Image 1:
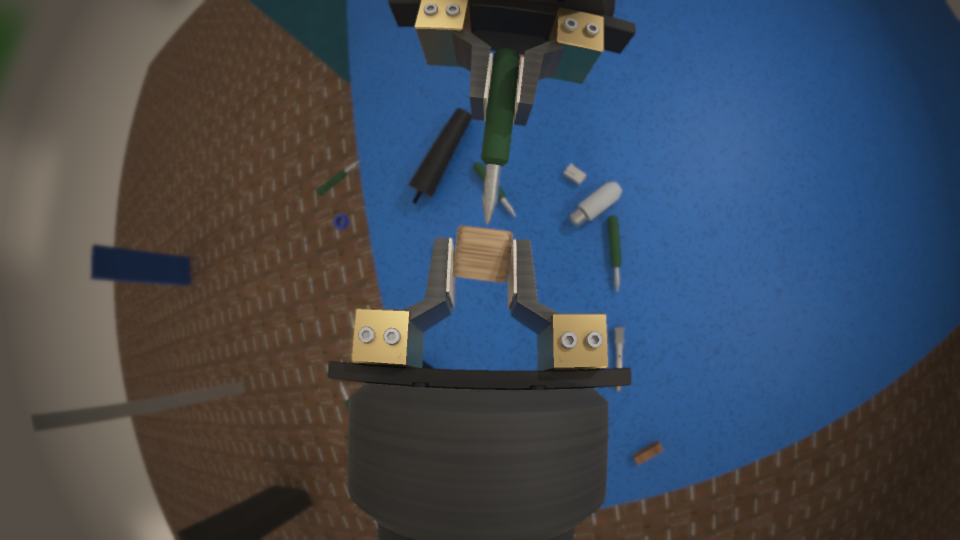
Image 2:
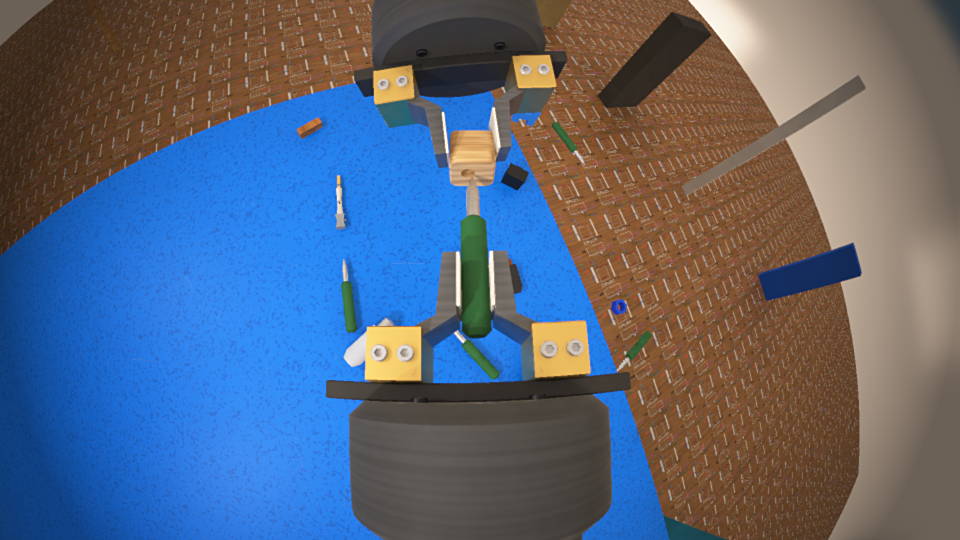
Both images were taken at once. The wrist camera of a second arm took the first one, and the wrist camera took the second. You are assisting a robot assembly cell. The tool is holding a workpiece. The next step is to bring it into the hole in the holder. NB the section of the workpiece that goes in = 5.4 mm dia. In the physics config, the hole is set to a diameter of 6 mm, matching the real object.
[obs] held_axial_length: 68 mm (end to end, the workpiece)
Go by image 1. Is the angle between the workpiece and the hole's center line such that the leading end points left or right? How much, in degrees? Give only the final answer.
0°
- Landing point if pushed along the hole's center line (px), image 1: (486, 229)
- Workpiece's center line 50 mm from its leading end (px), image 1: (502, 93)
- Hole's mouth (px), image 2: (467, 173)
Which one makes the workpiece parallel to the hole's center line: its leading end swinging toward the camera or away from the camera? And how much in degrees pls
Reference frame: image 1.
Toward, 4°
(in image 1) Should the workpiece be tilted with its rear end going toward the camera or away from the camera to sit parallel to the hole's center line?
Away
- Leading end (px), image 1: (487, 224)
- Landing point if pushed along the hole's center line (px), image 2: (471, 173)
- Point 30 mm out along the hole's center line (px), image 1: (501, 150)
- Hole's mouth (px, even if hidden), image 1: (491, 229)
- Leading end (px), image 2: (471, 176)
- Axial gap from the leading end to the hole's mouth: 2 mm
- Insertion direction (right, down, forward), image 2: [-0.03, -0.93, 0.35]
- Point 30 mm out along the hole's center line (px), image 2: (468, 235)
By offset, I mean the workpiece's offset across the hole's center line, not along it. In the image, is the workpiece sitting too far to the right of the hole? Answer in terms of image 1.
No
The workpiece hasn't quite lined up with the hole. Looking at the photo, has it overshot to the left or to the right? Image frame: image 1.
It has overshot to the left.
